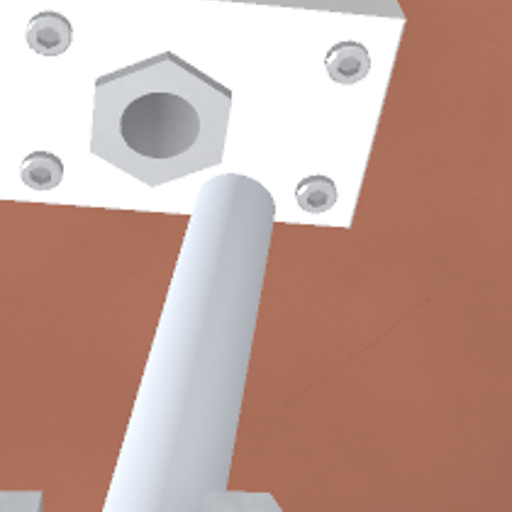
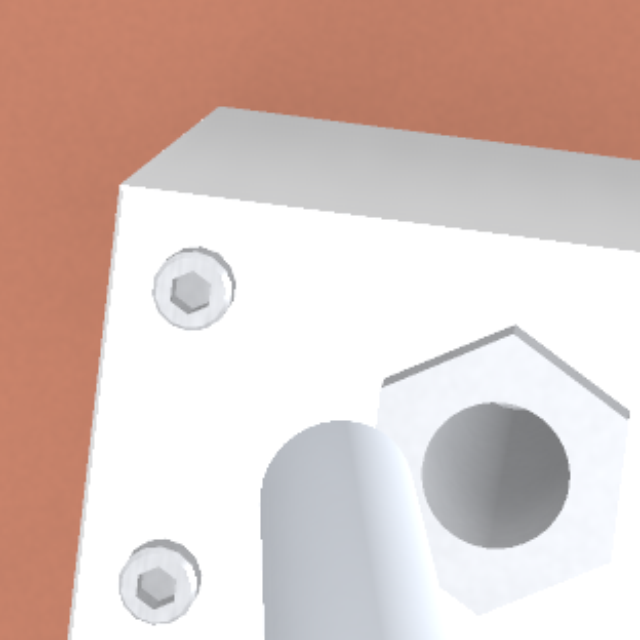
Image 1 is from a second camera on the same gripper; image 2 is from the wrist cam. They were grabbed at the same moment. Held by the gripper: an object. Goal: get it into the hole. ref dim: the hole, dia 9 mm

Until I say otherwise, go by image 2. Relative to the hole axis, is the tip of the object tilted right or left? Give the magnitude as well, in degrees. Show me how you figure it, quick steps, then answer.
Tip at (337, 495)
10 mm back along its center line: (347, 572)
If it were straight, that would be at (304, 574)
The difference has a component of 41.2 px right
At about 20.29 px/mm, that's 41.2 / 20.29 = 2.0 mm
Its tail end leans asin(2.0 / 10) = 12° that way, so its tip points left
Final answer: Left, 12°

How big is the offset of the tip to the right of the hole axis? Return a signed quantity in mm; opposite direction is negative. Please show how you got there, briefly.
Tip at (337, 495), hole at (495, 475)
Gap along the axis ≈ 10.6 mm
Pushed straight in, it lands at (365, 427)
Its miss has a component of 139.0 px left
Scale that way ≈ 16.57 px/mm
Offset = 139.0 / 16.57 = 8.4 mm
Final answer: -8.4

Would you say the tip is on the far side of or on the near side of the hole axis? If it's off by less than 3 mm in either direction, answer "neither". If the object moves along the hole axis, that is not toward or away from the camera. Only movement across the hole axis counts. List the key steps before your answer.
Image 2: tip at (337, 495), hole at (495, 475)
Image 1: tip at (235, 205), hole at (160, 126)
Let g be the gap along the axis, d the offset away from image 2's camera, and s the offset to the right in image 2
s ≈ -8.4 mm
In image 2 it looks 2.6 mm out along the axis: 0.36 g + 0.93 d + 0.09 s = 2.6
In image 1 it looks 8.2 mm out along the axis: 0.56 g - 0.8 d - 0.21 s = 8.2
Solving: g = 10.7 mm, d = -0.5 mm
Final answer: neither
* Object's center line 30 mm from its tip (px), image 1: (176, 454)
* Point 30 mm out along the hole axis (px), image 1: (157, 328)
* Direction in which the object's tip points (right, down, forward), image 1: [0.19, -0.48, 0.86]
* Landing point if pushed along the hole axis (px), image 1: (229, 146)
